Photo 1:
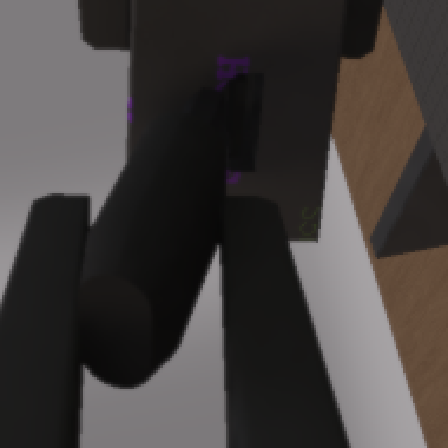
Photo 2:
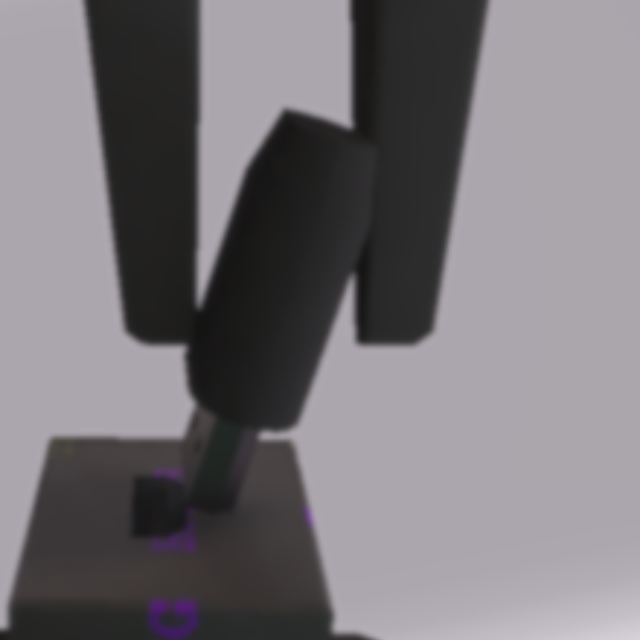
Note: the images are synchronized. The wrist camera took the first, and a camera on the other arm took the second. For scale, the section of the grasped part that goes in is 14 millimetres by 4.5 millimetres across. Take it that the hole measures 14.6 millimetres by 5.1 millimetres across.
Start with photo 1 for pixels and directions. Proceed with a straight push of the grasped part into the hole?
Not yet. Swing the grasped part's rear end 16.8° to the right and 2.4° further from the camera, pivoting on its leading end. Move the grasped part 4 mm to the right. Then guide it straight in.
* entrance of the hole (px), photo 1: (239, 123)
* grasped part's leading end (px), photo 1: (205, 135)
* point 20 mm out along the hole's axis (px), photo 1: (250, 234)
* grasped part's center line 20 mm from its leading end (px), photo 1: (156, 241)
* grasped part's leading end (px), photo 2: (205, 483)
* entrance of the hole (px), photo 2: (159, 505)
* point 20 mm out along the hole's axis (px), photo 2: (161, 290)
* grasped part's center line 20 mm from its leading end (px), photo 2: (276, 277)
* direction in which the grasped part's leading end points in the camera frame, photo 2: [-0.30, 0.92, 0.24]
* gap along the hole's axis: 2 mm
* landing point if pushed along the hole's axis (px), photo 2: (205, 503)
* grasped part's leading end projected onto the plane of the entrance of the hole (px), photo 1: (204, 126)
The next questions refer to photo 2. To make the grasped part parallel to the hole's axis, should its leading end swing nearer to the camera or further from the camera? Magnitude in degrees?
nearer, 0.1°
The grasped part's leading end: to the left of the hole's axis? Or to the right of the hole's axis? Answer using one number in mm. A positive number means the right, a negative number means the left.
4
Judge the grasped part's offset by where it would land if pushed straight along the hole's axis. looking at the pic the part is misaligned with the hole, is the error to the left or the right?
to the right
